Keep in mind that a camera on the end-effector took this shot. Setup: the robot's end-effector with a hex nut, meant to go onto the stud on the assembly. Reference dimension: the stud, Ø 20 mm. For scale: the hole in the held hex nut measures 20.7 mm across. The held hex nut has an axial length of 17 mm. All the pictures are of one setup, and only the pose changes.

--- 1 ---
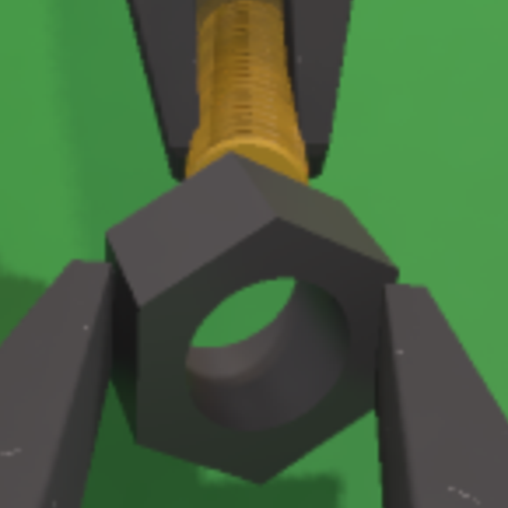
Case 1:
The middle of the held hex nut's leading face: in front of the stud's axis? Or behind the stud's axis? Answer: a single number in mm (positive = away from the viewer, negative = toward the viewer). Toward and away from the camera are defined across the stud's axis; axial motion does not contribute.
-5.9
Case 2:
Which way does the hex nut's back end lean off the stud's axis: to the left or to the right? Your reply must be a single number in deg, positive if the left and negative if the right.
-19
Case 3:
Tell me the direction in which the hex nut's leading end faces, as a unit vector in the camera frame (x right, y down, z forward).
[-0.28, -0.30, 0.91]
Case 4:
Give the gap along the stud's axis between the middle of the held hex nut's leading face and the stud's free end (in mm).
33.2 mm

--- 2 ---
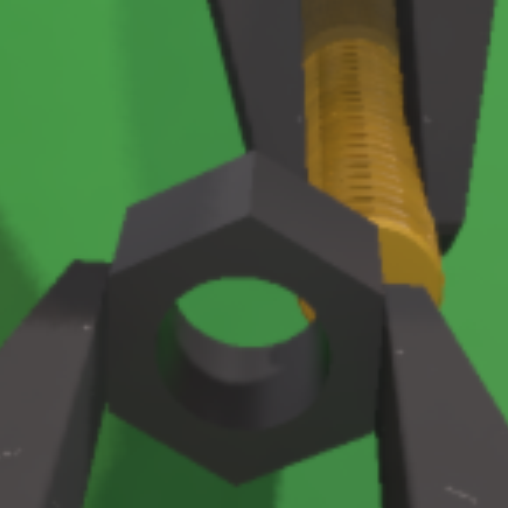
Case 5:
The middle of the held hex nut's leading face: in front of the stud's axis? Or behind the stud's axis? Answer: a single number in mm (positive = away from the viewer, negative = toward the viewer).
-1.3
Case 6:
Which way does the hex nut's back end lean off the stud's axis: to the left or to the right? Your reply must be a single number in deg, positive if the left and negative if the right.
0
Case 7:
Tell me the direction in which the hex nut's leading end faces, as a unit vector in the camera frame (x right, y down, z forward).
[0.09, -0.28, 0.96]
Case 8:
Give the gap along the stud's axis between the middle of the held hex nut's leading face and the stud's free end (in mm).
0.2 mm

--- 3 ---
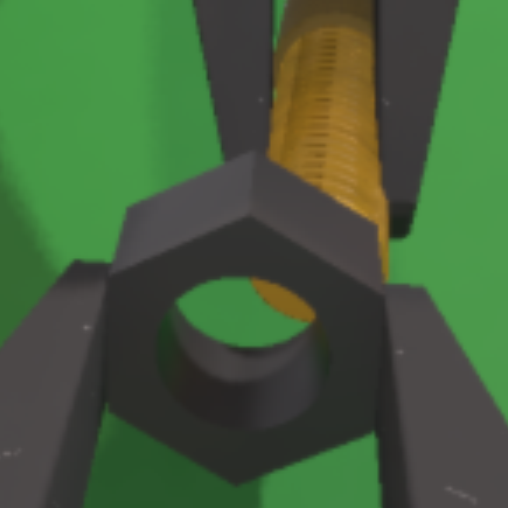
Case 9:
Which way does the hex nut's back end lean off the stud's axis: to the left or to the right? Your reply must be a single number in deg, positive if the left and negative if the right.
-4
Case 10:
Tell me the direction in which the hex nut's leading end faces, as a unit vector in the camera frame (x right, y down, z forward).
[0.09, -0.28, 0.96]
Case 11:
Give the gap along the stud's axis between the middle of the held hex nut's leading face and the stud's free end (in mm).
5.3 mm

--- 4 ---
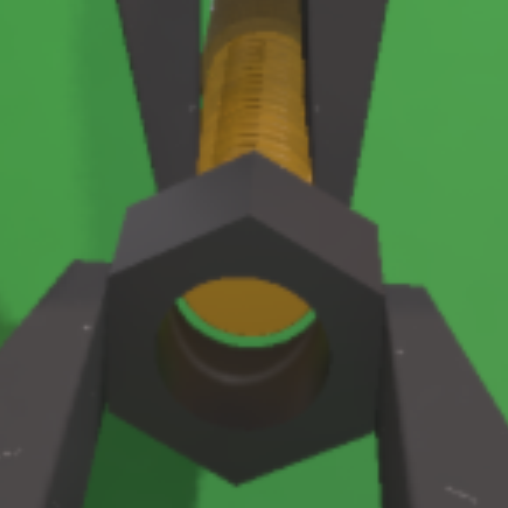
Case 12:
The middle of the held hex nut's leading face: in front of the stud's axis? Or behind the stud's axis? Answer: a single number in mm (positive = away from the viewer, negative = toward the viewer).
0.0
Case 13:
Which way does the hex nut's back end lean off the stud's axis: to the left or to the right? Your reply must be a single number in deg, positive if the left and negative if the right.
0
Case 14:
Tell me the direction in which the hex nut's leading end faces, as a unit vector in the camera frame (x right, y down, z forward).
[0.09, -0.28, 0.96]
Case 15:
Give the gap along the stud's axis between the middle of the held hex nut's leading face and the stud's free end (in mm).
0.7 mm

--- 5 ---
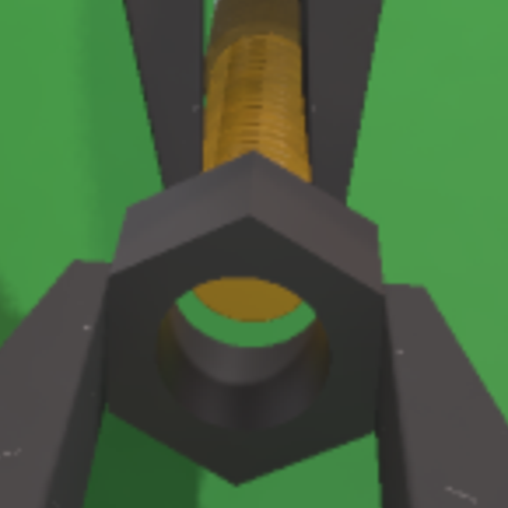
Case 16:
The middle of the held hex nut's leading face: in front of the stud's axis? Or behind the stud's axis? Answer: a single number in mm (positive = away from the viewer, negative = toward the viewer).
-4.4
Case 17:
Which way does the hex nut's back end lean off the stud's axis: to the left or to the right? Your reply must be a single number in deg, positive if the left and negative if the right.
0
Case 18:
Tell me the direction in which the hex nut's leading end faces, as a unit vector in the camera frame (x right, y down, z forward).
[0.09, -0.28, 0.96]
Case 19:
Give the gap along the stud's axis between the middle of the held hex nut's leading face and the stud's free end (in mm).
10.8 mm

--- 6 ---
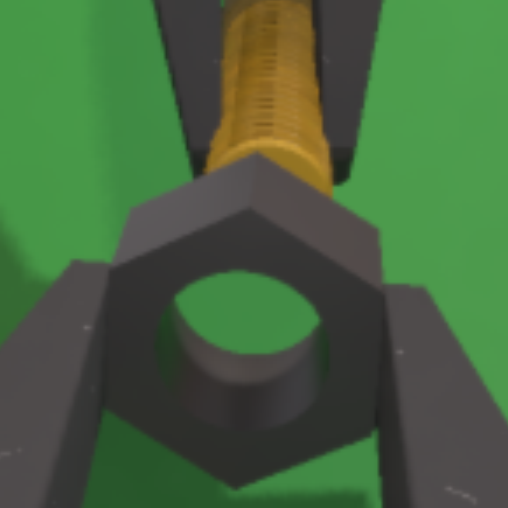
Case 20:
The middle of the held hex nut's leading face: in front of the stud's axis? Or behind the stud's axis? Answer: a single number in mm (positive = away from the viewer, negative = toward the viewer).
-1.8
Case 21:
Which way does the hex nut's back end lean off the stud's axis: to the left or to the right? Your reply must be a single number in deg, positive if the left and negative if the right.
1
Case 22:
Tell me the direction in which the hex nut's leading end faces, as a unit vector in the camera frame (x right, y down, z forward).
[0.11, -0.22, 0.97]
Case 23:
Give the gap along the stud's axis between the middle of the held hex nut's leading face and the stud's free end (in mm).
26.3 mm

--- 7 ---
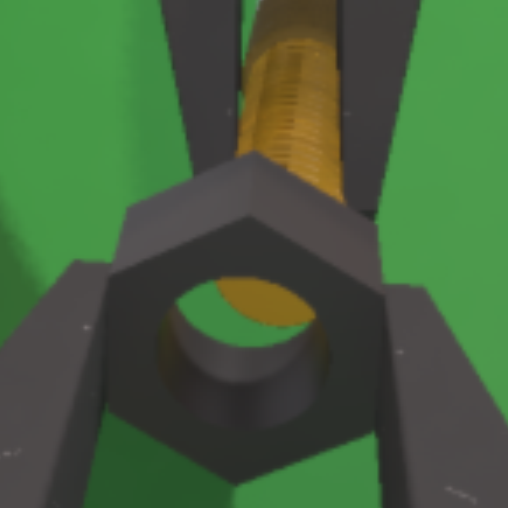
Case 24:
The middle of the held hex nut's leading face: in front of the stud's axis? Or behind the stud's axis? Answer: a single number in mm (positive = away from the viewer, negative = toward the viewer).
-4.9
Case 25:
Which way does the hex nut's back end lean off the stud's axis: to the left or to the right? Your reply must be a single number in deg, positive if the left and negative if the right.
-3
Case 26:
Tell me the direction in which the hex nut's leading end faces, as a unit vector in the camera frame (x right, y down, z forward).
[0.09, -0.28, 0.96]
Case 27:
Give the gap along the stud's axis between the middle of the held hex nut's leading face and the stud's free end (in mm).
11.7 mm

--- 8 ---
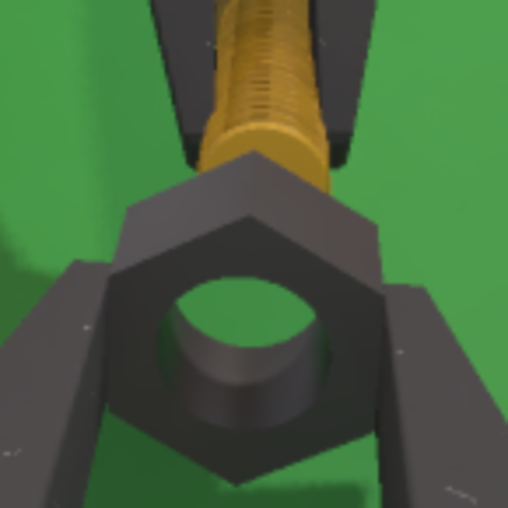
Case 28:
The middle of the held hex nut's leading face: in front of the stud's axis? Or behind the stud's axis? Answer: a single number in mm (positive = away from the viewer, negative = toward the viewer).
2.1
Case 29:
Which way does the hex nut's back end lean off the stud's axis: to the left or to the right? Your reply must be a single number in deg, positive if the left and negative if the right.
0
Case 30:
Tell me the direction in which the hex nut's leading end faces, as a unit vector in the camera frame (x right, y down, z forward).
[0.09, -0.28, 0.96]
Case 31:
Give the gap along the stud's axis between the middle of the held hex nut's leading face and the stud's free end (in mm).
22.0 mm
